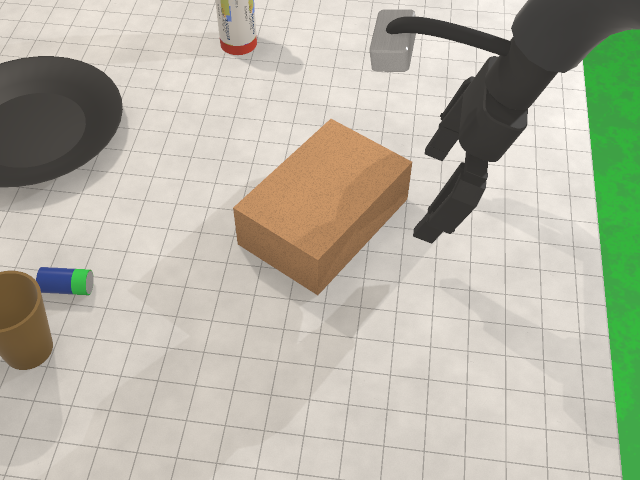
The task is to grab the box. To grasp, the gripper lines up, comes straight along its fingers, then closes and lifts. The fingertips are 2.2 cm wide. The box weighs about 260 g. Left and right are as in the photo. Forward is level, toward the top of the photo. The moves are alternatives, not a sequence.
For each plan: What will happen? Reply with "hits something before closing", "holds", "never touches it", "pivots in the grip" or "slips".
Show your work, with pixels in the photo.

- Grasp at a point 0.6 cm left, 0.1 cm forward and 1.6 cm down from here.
Open fingertips: (416, 240) and (426, 167)
Their height above the table: 2.3 cm
Way in: clear.
Between the pads: nothing. They close 0.7 cm to the side of it.
Answer: never touches it

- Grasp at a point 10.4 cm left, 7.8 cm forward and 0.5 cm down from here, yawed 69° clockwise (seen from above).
Open fingertips: (282, 149) and (375, 137)
Their height above the table: 3.4 cm
Way in: clear.
The fingers overlap it by 3.1 cm from their tips.
They meet a corner or a slope.
That's too steep for friction to hold.
Answer: slips
